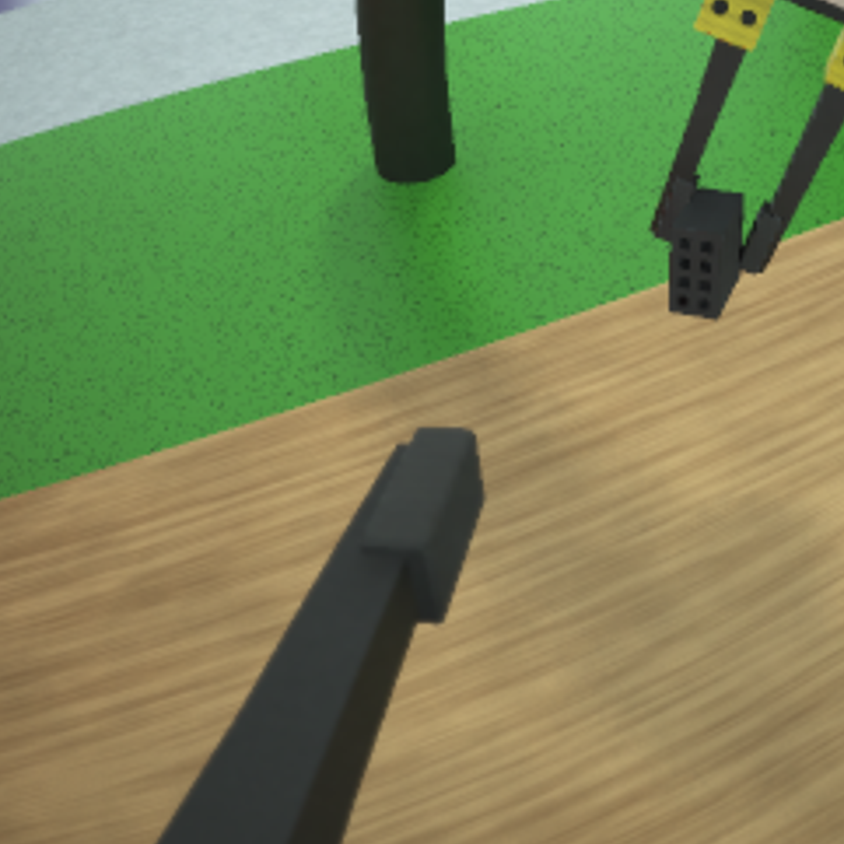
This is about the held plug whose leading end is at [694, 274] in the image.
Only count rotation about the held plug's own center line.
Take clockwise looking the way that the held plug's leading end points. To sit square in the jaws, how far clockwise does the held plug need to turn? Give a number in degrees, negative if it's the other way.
-19.2

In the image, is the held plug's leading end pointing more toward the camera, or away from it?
toward

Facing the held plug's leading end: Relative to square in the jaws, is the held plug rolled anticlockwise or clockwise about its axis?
anticlockwise

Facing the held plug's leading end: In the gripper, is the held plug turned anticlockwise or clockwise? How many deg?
anticlockwise, 19.2 degrees
